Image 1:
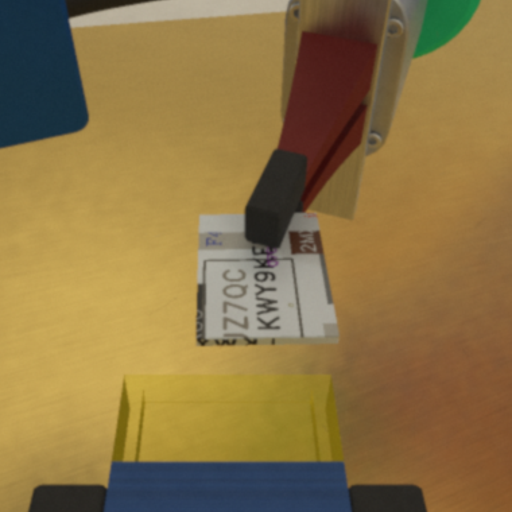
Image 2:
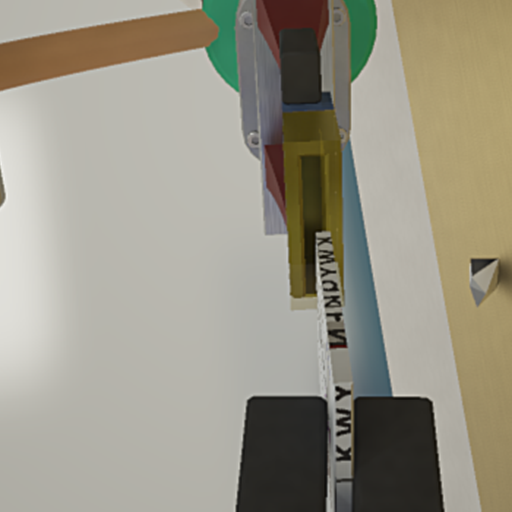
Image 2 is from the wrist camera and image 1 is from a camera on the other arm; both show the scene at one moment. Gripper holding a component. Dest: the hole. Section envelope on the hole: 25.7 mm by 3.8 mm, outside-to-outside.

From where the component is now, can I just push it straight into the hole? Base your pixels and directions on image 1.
No. Shift the component 0.7 cm left and 0.1 cm to the near side. Then guide it straight in.
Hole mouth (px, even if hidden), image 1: (227, 392)
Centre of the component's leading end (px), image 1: (267, 341)
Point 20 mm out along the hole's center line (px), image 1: (227, 295)
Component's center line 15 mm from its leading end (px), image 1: (262, 276)
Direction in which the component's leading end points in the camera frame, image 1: [0.01, 0.63, -0.78]
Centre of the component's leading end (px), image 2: (324, 300)
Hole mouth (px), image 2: (315, 228)
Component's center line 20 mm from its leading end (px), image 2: (334, 394)
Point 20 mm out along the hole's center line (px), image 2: (323, 303)
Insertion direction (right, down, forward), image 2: [-0.07, -0.32, 0.94]
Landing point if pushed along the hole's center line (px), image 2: (319, 263)
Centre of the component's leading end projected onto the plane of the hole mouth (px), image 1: (270, 394)
